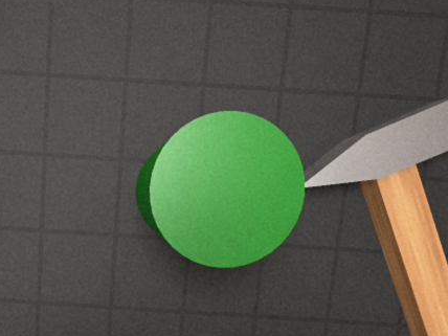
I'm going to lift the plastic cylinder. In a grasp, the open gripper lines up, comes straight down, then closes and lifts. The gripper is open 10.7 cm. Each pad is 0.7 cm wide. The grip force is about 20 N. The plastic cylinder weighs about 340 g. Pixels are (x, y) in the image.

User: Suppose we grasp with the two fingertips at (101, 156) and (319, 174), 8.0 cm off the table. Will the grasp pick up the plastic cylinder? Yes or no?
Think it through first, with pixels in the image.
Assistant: Way in: clear.
The fingers overlap it by 2.9 cm from their tips.
Width at the pads: 6.3 cm
Once gripped, the pads press on it about 15° from head-on.
Weight: about 340 g
Center of mass: (202, 191), 1.2 cm horizontally from the middle of where it's gripped
The pads can hold that.
Answer: Yes
